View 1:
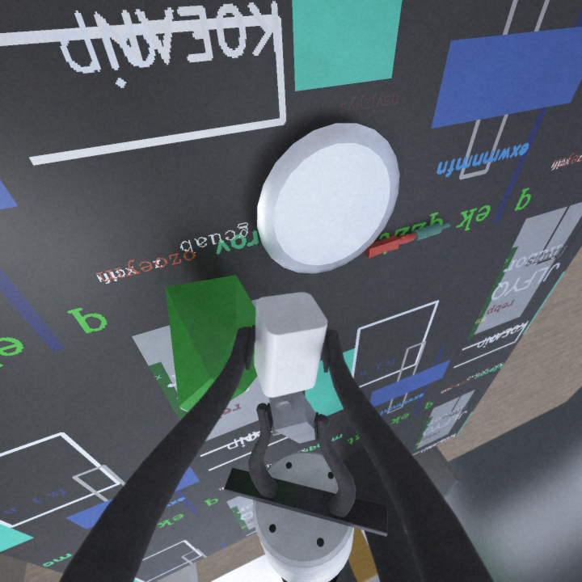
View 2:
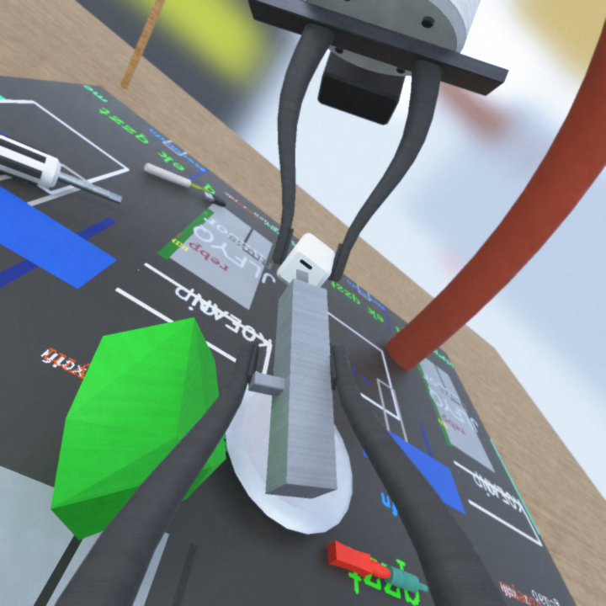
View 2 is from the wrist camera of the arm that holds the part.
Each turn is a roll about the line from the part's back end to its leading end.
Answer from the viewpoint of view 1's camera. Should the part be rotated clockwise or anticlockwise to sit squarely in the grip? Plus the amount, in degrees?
Clockwise, 24°
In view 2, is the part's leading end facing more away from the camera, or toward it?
Away
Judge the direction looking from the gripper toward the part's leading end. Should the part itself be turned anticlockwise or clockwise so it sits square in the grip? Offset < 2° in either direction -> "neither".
Anticlockwise
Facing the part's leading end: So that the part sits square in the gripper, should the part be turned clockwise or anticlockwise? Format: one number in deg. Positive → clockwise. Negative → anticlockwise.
24
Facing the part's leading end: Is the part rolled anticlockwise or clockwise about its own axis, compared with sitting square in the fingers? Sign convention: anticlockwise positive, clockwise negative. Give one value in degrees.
24
